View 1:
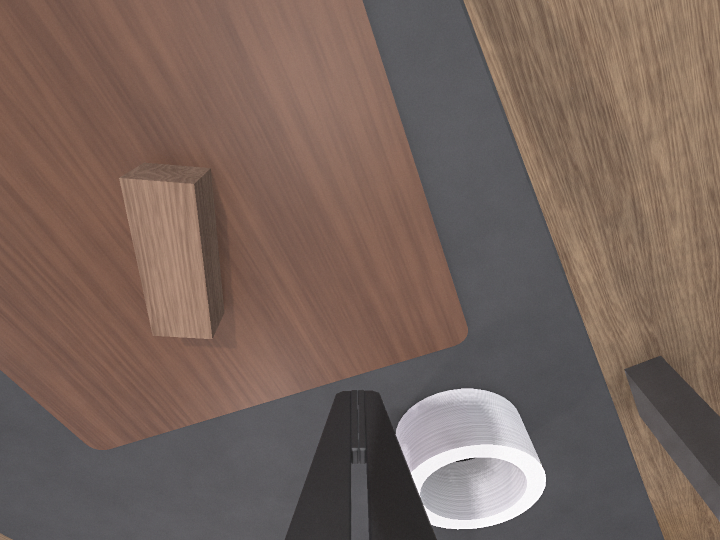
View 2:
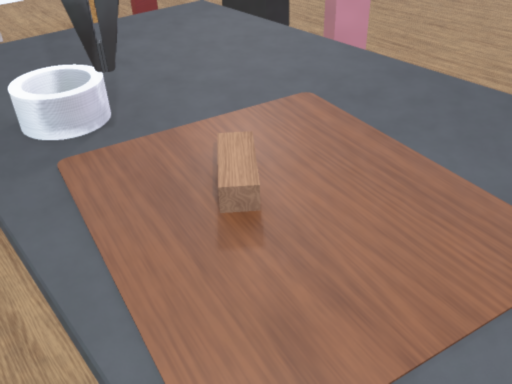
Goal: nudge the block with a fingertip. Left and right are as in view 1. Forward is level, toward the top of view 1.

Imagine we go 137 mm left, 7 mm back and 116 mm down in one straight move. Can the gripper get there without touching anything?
No
